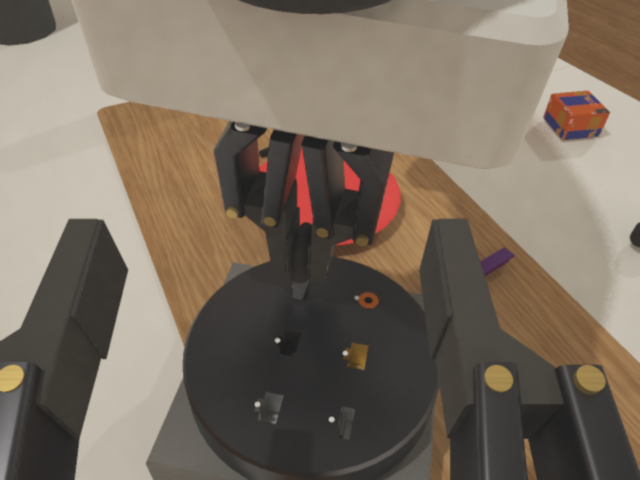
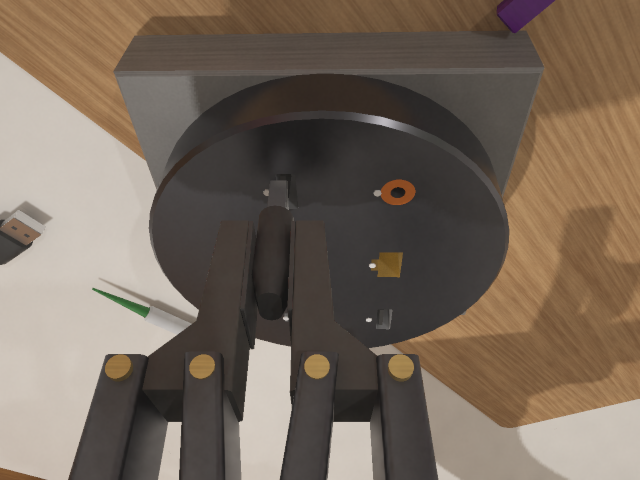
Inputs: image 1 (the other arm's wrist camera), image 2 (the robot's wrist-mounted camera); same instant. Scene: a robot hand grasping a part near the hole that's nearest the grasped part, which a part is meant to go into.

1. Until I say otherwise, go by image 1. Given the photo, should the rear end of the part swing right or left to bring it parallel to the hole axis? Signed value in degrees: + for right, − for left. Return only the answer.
-3.2
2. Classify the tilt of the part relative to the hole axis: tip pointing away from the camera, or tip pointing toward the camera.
Toward
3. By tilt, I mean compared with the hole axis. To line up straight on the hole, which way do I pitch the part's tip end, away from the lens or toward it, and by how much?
Away from the lens, 3.1°
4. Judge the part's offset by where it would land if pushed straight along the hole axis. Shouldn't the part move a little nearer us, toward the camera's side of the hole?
No
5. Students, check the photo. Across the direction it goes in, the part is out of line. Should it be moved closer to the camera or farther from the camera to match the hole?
Farther
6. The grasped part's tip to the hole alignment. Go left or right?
Right
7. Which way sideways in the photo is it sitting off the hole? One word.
left
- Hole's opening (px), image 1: (305,289)
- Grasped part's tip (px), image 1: (300,290)
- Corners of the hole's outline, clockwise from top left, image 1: (303,278), (313,280), (308,300), (297,298)
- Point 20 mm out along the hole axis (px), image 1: (305,260)
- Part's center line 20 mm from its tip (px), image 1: (302,258)
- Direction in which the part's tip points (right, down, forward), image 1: [-0.07, 0.74, 0.67]
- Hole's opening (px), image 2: (287,192)
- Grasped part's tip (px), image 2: (279,197)
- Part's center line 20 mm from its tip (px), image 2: (275,250)
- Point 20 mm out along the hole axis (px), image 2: (280,248)
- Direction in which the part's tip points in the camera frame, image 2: [0.00, -0.70, 0.72]
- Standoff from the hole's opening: 0.0006 m
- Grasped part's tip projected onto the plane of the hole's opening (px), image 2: (280,196)
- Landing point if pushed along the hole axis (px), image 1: (300,290)
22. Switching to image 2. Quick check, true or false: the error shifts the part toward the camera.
False
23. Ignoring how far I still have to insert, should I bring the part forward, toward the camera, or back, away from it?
I should bring it forward.
